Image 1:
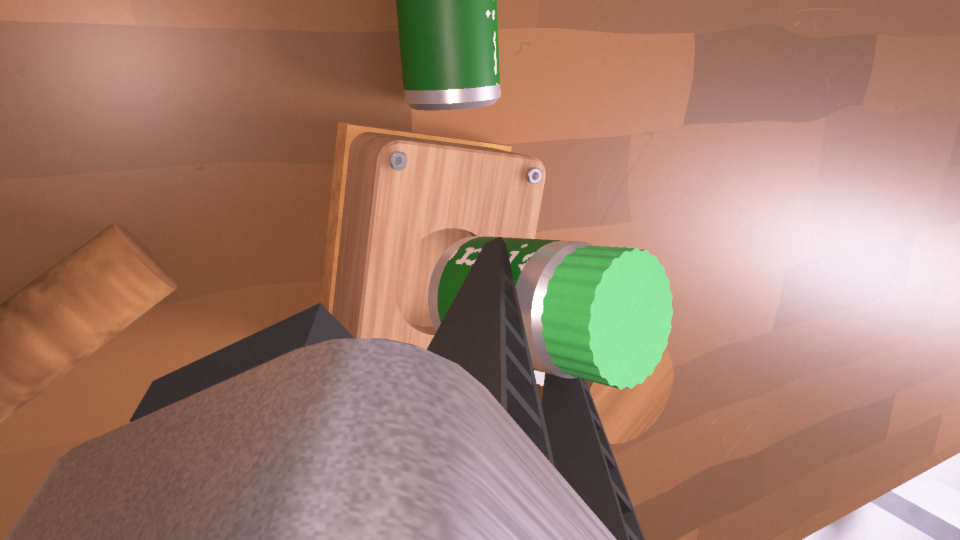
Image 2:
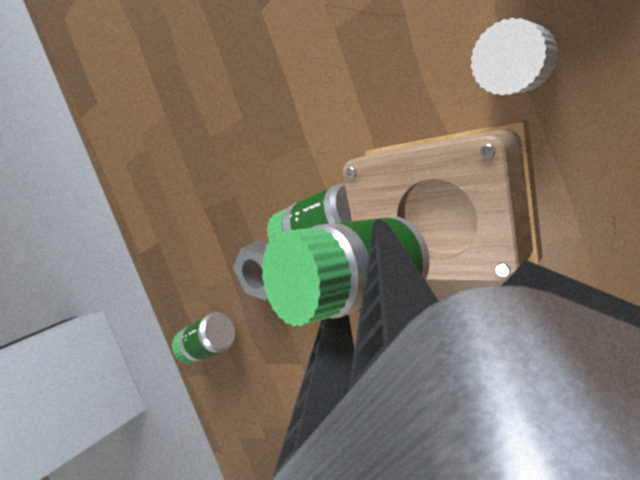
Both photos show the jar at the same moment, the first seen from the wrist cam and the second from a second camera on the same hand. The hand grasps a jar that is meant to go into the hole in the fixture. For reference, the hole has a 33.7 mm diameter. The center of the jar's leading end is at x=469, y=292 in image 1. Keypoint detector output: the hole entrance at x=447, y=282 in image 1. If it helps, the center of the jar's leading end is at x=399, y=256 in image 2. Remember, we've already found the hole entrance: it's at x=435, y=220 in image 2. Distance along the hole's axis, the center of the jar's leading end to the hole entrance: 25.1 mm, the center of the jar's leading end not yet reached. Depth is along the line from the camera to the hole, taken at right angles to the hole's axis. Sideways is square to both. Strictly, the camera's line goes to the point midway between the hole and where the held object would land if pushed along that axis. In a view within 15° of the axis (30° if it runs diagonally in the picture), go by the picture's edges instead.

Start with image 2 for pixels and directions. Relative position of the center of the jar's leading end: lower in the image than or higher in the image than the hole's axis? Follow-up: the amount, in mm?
lower, 7.8 mm

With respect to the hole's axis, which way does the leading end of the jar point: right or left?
right

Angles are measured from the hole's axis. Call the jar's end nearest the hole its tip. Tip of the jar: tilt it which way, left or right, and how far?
14° to the left

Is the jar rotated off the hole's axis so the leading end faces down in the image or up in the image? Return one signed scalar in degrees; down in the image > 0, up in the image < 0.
+8

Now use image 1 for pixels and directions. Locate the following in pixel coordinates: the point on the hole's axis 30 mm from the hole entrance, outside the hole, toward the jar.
x=497, y=316

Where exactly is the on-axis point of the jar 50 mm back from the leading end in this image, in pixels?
x=630, y=318

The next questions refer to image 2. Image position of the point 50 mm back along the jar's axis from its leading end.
x=290, y=278

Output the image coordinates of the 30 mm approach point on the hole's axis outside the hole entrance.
x=402, y=242

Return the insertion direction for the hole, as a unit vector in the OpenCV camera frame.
[0.58, -0.29, 0.76]

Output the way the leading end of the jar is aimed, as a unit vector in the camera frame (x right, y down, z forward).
[0.76, -0.10, 0.65]

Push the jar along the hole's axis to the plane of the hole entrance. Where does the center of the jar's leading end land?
x=426, y=236

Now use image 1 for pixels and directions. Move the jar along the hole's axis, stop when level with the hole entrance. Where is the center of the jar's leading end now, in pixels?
x=429, y=266

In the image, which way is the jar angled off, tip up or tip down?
Tip down

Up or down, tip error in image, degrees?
Down 16°

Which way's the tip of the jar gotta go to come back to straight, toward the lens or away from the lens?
Away

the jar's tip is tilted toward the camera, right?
yes
